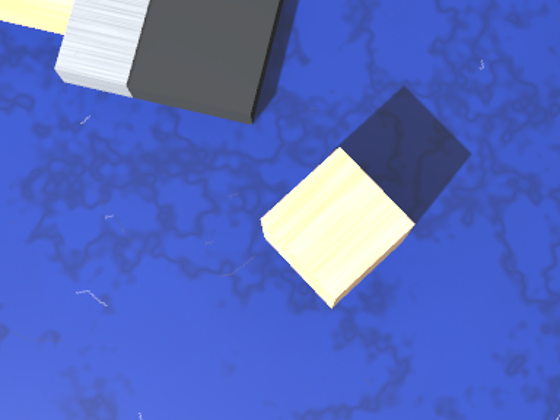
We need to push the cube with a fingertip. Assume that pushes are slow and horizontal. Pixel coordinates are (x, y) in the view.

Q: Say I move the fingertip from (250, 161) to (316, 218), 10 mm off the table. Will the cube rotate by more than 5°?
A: No.
